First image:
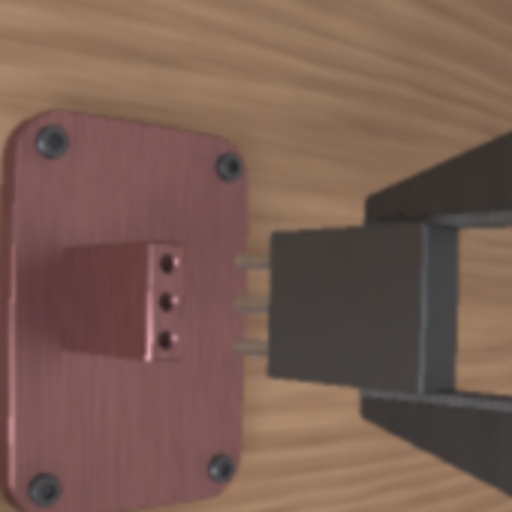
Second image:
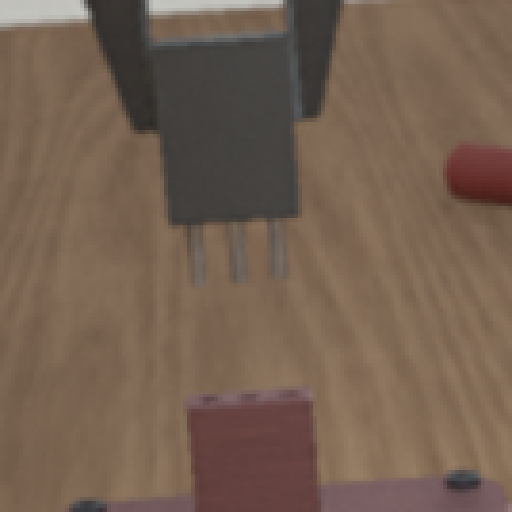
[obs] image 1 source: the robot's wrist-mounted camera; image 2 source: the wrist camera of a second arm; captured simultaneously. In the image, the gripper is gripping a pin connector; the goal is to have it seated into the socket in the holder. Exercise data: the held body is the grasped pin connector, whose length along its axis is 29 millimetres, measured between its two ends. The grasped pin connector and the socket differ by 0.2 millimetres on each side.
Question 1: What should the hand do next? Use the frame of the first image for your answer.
It's lined up and straight, so slide it straight in.
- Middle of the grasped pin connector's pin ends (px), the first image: (240, 304)
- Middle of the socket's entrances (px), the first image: (167, 301)
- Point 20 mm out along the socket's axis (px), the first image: (270, 305)
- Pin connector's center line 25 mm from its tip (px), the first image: (406, 308)
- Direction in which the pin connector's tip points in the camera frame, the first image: [-0.64, -0.04, 0.77]
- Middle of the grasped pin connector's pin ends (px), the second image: (239, 281)
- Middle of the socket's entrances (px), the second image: (248, 396)
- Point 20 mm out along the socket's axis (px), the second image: (236, 238)
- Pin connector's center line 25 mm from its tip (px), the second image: (222, 75)
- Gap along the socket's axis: 14.7 mm
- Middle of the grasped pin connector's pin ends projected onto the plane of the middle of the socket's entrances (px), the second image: (248, 396)
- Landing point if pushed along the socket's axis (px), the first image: (167, 301)
